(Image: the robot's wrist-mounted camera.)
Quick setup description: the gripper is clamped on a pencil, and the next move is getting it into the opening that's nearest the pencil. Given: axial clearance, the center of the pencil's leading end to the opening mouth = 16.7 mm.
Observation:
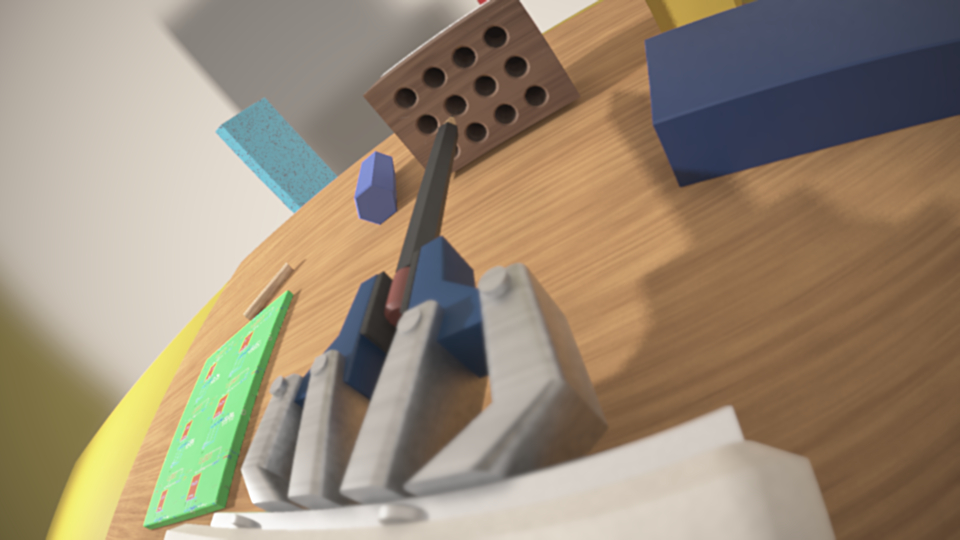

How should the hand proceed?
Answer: It's lined up and straight, so slide it straight in.
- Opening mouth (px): [455, 105]
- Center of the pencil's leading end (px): [452, 116]
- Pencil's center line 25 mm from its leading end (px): [447, 136]
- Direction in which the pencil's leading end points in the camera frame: [0.02, -0.63, 0.77]
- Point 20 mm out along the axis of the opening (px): [452, 119]
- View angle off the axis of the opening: 18°
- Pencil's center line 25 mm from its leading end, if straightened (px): [447, 136]
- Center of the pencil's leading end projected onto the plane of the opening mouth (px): [455, 105]
